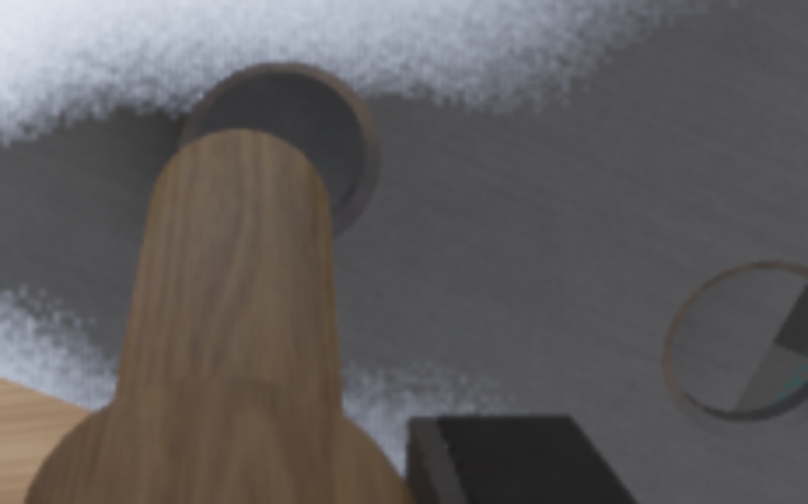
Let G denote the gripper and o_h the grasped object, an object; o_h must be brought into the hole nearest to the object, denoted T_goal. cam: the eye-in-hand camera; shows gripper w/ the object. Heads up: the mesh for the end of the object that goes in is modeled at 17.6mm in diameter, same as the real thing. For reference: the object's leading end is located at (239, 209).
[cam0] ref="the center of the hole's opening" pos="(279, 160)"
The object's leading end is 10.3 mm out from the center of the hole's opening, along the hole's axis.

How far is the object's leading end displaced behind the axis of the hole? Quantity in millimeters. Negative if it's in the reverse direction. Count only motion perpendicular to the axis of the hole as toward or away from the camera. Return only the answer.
1

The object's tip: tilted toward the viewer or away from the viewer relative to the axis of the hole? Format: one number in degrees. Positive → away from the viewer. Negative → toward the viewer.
1.0

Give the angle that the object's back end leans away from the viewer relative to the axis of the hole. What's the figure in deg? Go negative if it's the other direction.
-1.0

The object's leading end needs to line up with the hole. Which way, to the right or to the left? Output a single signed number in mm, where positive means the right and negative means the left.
5

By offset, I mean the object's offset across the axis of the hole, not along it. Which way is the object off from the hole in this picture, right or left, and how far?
Left, 5 mm

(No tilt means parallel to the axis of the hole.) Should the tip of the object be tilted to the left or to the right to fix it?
The tip should be tilted to the left.
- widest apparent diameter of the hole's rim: 176 px
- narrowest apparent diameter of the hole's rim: 166 px
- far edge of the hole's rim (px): (295, 241)
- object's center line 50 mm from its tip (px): (226, 426)
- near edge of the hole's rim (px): (263, 77)
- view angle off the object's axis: 18.9 deg
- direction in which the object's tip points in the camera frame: [0.06, -0.39, 0.92]
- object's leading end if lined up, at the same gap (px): (287, 192)
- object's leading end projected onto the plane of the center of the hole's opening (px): (234, 176)
